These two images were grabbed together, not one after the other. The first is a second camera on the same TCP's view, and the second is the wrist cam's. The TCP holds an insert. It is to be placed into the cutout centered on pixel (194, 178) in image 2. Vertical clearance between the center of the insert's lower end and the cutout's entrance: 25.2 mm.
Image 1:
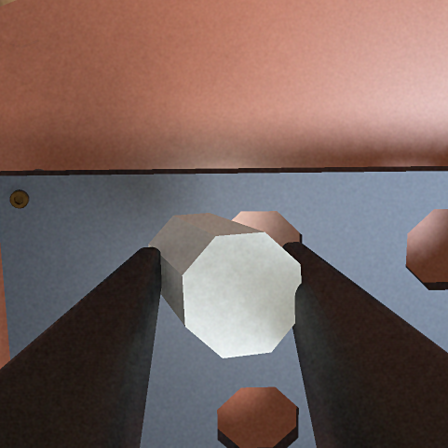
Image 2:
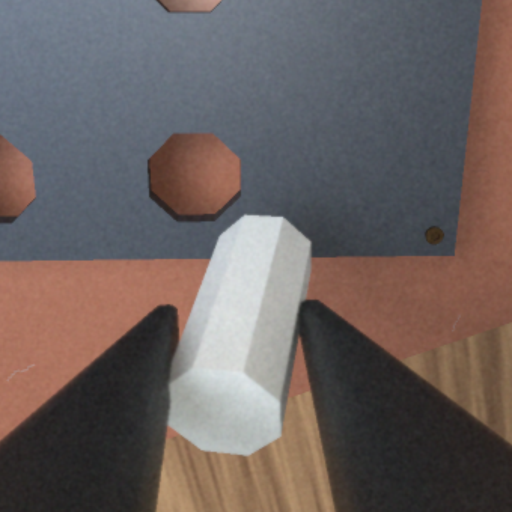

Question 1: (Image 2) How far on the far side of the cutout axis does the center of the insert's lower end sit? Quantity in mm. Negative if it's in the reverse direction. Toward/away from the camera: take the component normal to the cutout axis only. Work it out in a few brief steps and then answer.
Image 2: leading end at [265, 254], cutout at [194, 178]
Image 1: leading end at [193, 258], cutout at [258, 252]
Let g be the gap along the axis, d the offset away from image 2's camera, and s the offset to the right in image 2
s ≈ 15.1 mm
In image 2 it looks 12.9 mm out along the axis: 0.3 g + 0.94 d - 0.14 s = 12.9
In image 1 it looks -1.2 mm out along the axis: 0.35 g - 0.92 d - 0.17 s = -1.2
Solving: g = 25.0 mm, d = 8.0 mm
Answer: +8.0

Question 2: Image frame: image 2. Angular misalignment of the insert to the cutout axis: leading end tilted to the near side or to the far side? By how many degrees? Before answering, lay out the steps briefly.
If it were straight, the insert would be seen about 23° from end-on
It's seen about 37° from end-on
Its rear end leans 37 - 23 = 14° to the far side, so its leading end points to the near side
Answer: Near side, 14 degrees

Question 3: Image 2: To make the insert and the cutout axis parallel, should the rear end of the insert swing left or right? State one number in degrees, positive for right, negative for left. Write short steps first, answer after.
Leading end at [265, 254]
30 mm back along its center line: [236, 357]
If it were straight, that would be at [274, 326]
The difference has a component of 36.5 px left
At about 6.08 px/mm, that's 36.5 / 6.08 = 6.0 mm
Its rear end leans asin(6.0 / 30) = 12° that way, so its leading end points right
Answer: +12
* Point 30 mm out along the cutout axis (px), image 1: [267, 304]
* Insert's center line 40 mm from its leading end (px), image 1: [240, 292]
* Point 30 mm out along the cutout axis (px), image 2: [187, 225]
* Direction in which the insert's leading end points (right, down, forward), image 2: [0.17, -0.55, 0.82]
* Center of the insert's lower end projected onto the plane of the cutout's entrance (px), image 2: [260, 212]
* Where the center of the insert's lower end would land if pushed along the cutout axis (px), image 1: [196, 221]

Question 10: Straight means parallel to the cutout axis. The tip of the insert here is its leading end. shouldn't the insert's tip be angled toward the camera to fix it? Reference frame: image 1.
yes

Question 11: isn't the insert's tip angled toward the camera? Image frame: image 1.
no

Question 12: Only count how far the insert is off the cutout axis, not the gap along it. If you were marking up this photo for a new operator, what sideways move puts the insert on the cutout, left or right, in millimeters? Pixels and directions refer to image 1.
Right, 14.5 mm

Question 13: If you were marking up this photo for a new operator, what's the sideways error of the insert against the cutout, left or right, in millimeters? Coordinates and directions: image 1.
Left, 14.5 mm
